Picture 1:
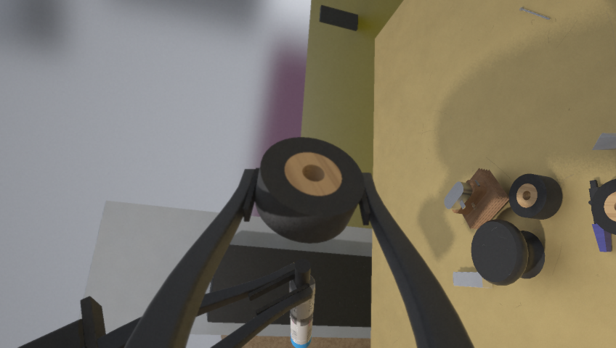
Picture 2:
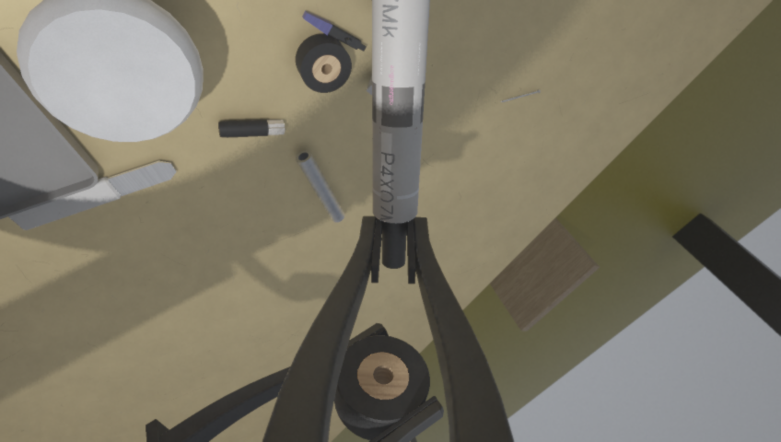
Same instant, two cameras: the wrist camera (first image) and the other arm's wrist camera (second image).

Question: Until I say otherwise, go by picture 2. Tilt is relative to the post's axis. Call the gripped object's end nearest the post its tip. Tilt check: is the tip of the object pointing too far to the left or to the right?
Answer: right
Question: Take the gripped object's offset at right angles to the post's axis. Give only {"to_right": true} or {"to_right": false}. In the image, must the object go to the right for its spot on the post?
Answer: {"to_right": true}
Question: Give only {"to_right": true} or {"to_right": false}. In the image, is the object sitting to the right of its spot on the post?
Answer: {"to_right": false}
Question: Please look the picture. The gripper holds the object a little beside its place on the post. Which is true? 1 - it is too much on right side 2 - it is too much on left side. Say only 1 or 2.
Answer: 2
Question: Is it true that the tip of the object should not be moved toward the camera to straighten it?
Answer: Yes
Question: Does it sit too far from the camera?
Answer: No.
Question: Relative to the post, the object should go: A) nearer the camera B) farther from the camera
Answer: B
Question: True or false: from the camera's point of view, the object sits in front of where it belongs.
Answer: True
